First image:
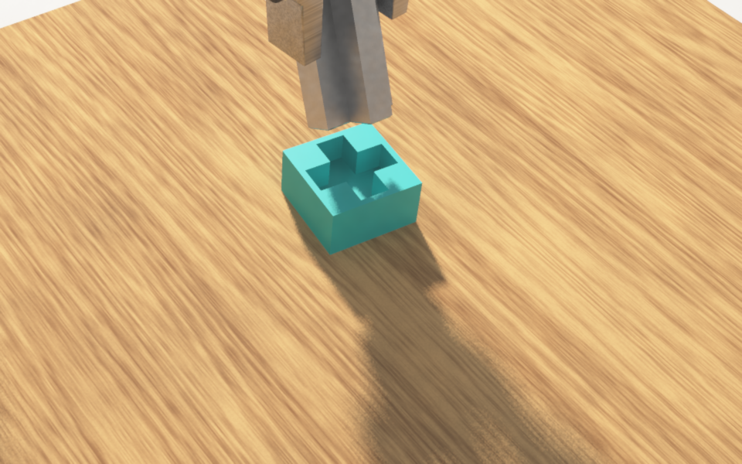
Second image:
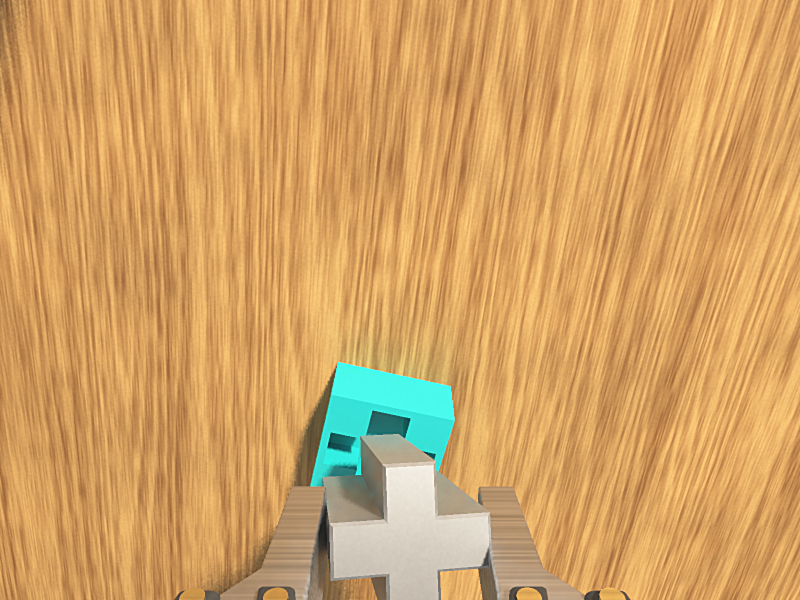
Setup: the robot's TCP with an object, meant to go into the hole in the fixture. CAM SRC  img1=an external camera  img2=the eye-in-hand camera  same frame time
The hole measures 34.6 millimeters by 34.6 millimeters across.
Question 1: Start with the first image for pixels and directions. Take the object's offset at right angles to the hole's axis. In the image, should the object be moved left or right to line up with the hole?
Right

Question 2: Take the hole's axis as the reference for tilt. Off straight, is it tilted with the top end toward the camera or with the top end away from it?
Top away

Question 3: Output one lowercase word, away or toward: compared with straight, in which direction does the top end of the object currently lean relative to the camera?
away

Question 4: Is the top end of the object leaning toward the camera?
No

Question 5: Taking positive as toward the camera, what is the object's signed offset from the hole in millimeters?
-4 mm

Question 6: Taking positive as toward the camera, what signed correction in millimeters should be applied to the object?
+4 mm

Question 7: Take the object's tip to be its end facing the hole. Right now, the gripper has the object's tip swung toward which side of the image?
Right

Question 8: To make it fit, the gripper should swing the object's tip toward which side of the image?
Left

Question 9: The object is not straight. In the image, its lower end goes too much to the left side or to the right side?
right
